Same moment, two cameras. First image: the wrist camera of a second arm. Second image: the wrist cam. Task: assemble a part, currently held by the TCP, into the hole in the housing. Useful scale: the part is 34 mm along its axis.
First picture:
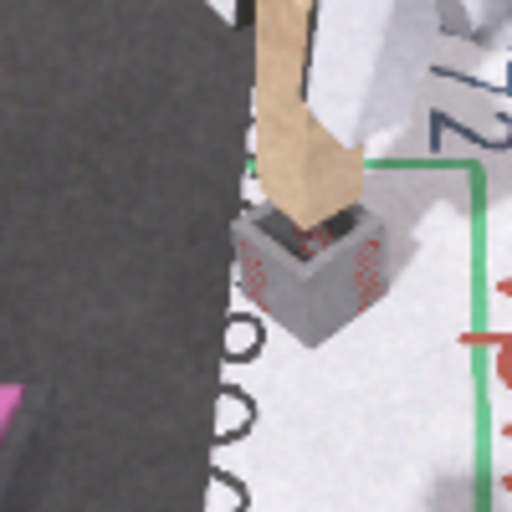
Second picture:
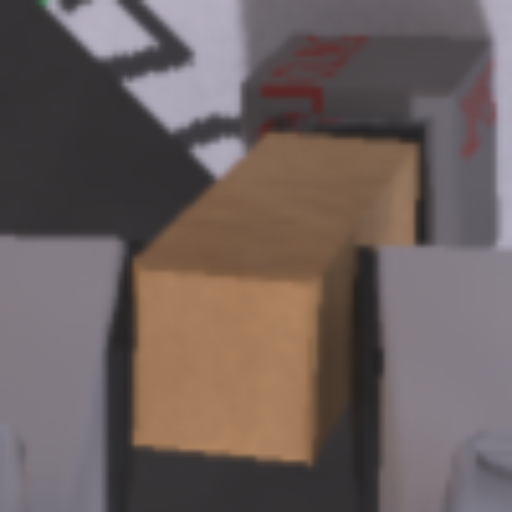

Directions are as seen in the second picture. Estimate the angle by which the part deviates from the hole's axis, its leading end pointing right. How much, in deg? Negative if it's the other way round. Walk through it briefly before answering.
Leading end at (341, 211)
30 mm back along its center line: (240, 339)
If it were straight, that would be at (212, 380)
The difference has a component of 27.2 px right
At about 19.29 px/mm, that's 27.2 / 19.29 = 1.4 mm
Its back end leans asin(1.4 / 30) = 3° that way, so its leading end points left
So: -3
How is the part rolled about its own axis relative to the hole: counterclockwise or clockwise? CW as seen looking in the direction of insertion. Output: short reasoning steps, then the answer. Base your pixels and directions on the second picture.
Across its leading end, its midline runs from (266, 205) to (416, 217)
Matched to the hole, that would run from (266, 209) to (416, 213)
So it's rolled about 3° clockwise
So: clockwise
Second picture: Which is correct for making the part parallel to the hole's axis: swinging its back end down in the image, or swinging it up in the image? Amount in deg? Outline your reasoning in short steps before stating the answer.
Leading end at (341, 211)
30 mm back along its center line: (240, 339)
If it were straight, that would be at (212, 380)
The difference has a component of 42.9 px up in the image
At about 19.1 px/mm, that's 42.9 / 19.1 = 2.2 mm
Its back end leans asin(2.2 / 30) = 4° that way, so its leading end points down in the image
So: down, 4°
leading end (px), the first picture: (309, 195)
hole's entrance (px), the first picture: (307, 220)
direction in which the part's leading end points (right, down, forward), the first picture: [-0.11, 0.65, 0.75]
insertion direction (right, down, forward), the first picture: [-0.03, 0.64, 0.77]
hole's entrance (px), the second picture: (349, 196)
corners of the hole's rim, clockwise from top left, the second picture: (270, 118), (423, 122), (427, 274), (276, 268)
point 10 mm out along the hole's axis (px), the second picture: (313, 243)
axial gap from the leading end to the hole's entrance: 4.7 mm
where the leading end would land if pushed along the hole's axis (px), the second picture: (357, 190)
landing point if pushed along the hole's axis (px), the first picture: (312, 220)
